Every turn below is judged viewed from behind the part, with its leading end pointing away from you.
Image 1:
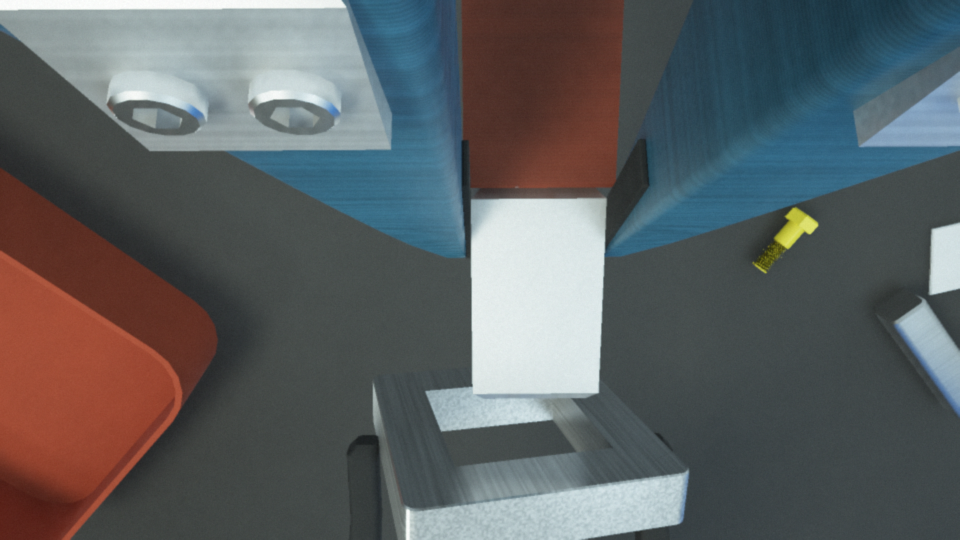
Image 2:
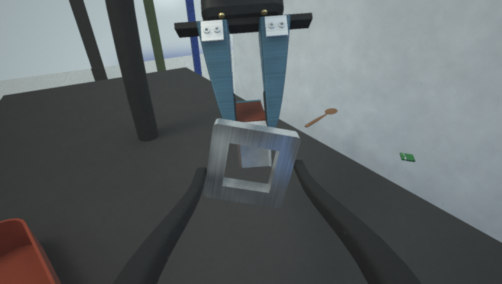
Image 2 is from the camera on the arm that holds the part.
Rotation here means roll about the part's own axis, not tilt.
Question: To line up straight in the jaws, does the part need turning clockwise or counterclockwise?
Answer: Counterclockwise
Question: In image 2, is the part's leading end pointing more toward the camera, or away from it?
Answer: Away
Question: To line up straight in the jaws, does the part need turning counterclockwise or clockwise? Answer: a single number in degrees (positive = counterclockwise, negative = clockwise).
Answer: 14
